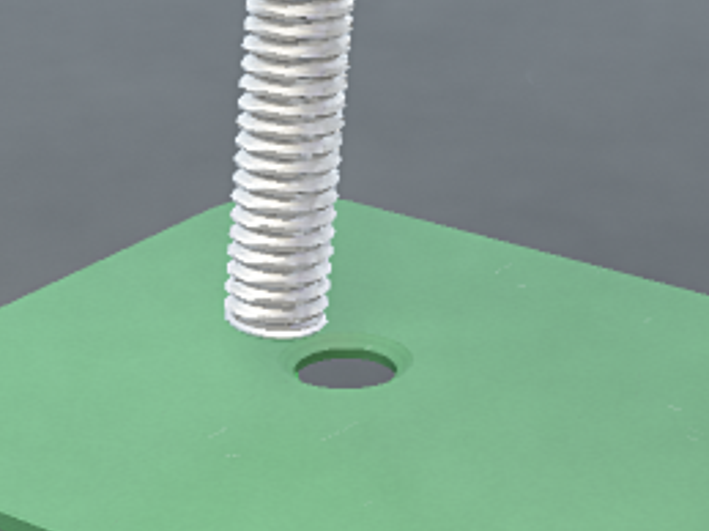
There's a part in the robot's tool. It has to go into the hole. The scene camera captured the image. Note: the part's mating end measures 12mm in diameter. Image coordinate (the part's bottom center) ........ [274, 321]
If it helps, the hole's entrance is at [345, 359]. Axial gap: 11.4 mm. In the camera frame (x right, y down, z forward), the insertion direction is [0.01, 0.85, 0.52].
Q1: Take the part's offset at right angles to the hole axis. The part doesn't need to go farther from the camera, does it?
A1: Yes, it does.
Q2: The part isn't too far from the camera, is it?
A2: No, it isn't.
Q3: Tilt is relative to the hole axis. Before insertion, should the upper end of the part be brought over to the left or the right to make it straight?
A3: left
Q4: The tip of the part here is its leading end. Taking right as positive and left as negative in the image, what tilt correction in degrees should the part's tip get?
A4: 5°
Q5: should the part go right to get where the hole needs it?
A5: yes
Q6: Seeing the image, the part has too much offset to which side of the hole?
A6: The left
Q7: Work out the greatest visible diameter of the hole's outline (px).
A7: 103
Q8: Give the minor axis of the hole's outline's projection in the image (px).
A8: 43
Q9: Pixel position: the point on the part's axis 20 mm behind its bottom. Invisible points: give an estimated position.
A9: [287, 155]
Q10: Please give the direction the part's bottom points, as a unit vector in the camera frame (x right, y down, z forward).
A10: [-0.09, 0.85, 0.51]
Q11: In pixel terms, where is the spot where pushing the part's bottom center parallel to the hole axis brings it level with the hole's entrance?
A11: [276, 410]
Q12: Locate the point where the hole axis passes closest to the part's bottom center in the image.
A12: [344, 273]
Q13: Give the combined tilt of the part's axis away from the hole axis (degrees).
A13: 5
